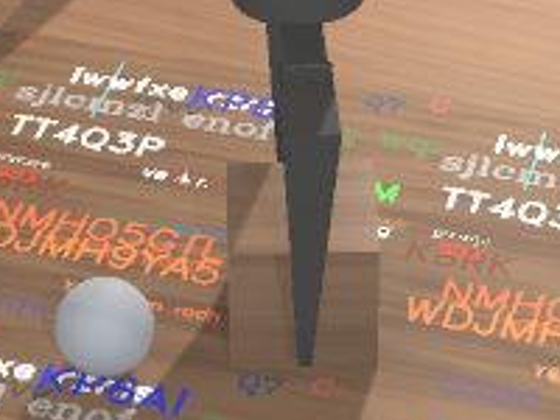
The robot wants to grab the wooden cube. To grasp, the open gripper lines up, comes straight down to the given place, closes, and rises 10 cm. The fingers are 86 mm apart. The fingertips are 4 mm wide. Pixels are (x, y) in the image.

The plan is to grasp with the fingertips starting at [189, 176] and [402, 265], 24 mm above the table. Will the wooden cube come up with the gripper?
No
